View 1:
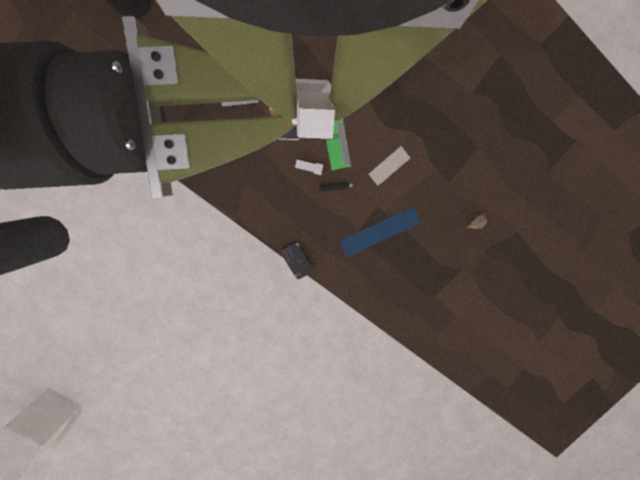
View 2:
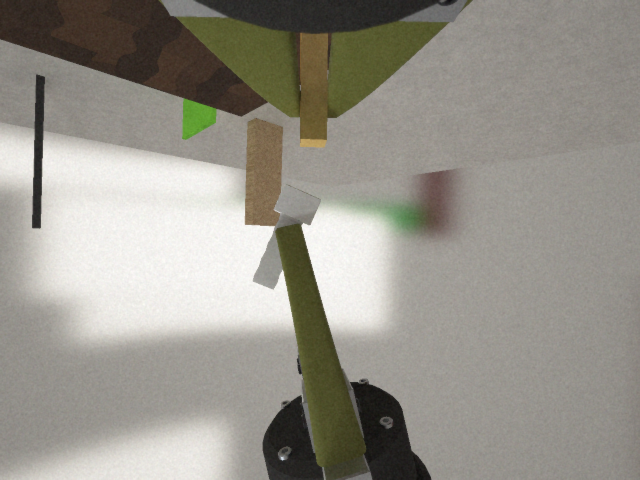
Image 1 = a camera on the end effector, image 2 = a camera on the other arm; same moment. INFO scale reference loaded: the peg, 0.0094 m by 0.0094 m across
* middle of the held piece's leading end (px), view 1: [310, 99]
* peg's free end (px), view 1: [279, 99]
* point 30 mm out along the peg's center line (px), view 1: [272, 81]
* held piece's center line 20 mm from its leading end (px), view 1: [312, 110]
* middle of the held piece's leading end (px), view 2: [302, 193]
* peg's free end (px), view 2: [313, 143]
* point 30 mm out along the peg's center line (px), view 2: [312, 225]
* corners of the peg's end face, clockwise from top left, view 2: [300, 138], [327, 139], [324, 147], [299, 146]
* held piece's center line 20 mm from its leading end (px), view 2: [283, 237]
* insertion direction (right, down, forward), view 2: [0.01, -1.00, -0.01]
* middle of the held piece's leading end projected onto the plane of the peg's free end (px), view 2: [302, 153]
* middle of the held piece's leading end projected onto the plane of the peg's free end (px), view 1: [309, 107]
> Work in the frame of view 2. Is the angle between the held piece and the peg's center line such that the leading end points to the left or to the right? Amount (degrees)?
23° right
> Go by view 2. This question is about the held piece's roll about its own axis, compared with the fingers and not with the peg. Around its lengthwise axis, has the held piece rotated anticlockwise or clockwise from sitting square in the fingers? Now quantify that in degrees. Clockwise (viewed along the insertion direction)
1° clockwise
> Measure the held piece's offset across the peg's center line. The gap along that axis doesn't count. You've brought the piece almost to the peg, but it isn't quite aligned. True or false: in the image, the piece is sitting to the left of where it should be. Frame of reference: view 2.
True
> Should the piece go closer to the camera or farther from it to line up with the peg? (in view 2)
Closer
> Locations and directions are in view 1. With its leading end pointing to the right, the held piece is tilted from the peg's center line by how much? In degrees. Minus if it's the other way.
-2
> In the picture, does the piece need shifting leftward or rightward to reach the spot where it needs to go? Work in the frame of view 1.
It needs shifting leftward.
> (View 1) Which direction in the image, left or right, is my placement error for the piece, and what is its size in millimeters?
Right, 15 mm
